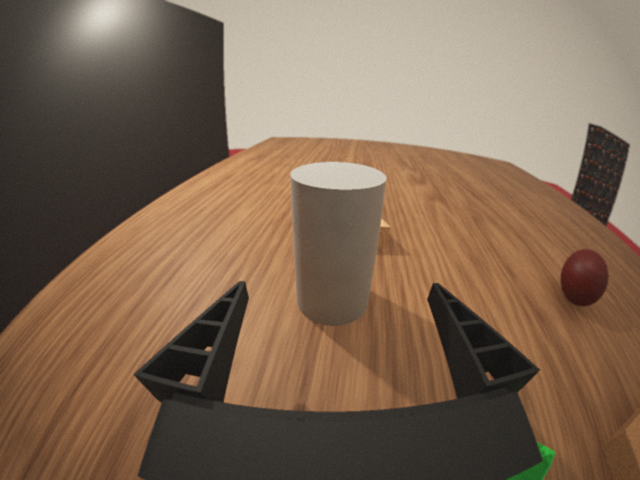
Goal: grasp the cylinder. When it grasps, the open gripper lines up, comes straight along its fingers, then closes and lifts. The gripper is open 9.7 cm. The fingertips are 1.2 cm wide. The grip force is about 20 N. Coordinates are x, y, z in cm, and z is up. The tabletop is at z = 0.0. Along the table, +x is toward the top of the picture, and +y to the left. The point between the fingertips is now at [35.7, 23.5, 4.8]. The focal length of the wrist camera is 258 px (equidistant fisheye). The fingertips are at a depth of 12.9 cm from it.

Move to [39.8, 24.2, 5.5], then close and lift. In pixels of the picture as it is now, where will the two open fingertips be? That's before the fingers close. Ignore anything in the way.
[250, 239] and [402, 241]

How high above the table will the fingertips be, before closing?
5.5 cm

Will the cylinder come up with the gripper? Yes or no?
Yes

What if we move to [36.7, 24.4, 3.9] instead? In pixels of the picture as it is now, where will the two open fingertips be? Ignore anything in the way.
[238, 290] and [407, 292]

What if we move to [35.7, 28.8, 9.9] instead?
[134, 203] and [335, 199]
